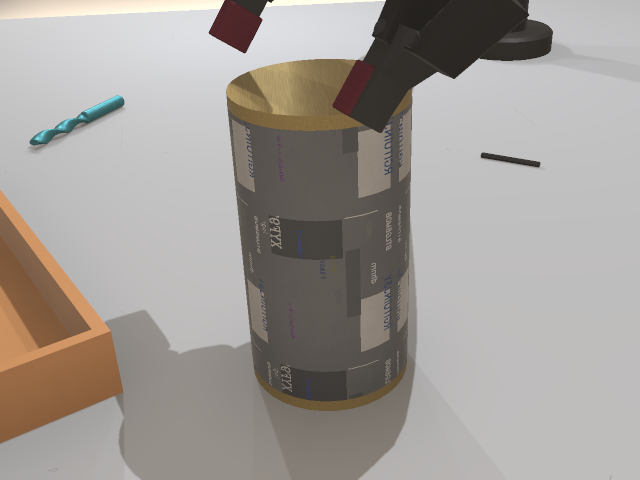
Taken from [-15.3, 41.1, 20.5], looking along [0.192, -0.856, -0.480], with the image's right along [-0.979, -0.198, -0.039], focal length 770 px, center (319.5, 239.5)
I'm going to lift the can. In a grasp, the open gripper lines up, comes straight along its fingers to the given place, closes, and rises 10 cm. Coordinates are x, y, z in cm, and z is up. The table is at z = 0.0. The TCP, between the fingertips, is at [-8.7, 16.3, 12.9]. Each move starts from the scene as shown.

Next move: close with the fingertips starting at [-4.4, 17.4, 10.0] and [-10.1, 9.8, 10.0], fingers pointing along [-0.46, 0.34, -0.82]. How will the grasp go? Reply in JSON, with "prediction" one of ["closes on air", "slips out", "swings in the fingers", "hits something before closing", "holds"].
{"prediction": "slips out"}

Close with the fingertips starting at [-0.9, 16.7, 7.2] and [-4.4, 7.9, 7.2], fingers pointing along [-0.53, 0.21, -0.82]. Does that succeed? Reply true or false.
false

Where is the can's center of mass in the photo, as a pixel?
[325, 235]

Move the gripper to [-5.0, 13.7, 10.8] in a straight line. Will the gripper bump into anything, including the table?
Yes.

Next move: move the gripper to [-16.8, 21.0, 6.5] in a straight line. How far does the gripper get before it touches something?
About 1.5 cm
